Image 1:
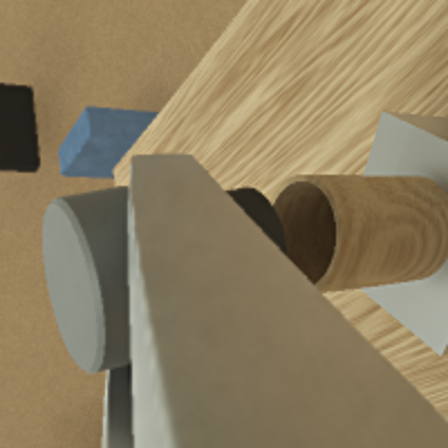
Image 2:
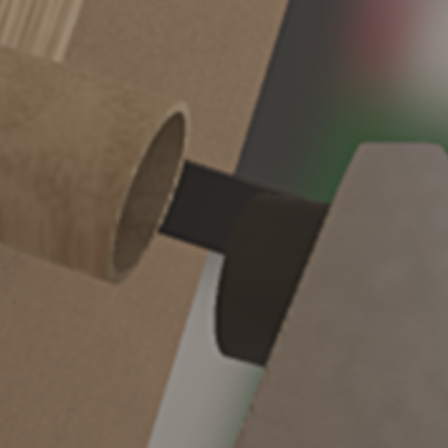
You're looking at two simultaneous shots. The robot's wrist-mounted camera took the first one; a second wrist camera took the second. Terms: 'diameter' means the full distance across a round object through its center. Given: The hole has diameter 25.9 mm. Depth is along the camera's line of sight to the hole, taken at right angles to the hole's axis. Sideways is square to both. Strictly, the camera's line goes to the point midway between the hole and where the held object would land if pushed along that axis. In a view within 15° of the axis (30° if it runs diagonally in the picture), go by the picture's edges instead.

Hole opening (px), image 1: (299, 235)
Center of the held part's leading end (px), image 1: (254, 240)
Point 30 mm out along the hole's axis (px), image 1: (194, 238)
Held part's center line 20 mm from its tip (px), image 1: (172, 262)
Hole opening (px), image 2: (152, 190)
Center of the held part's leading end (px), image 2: (247, 273)
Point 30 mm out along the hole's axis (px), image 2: (330, 249)
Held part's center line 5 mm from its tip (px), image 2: (277, 279)
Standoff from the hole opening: 19.0 mm
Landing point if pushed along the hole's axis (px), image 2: (131, 234)
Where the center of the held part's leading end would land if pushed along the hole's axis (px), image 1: (319, 238)
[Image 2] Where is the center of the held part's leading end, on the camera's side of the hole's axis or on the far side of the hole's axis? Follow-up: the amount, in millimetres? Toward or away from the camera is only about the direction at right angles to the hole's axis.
1.9 mm to the camera's side
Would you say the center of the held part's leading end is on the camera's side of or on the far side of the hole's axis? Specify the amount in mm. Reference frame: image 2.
1.9 mm to the camera's side
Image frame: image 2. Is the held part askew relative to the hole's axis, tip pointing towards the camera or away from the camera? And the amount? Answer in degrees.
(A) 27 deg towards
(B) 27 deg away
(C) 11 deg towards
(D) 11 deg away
D
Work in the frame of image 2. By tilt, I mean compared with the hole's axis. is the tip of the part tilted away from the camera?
yes
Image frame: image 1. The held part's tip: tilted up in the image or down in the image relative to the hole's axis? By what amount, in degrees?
12 deg up
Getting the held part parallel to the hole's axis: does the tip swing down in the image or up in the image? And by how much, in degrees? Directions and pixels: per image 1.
12 deg down
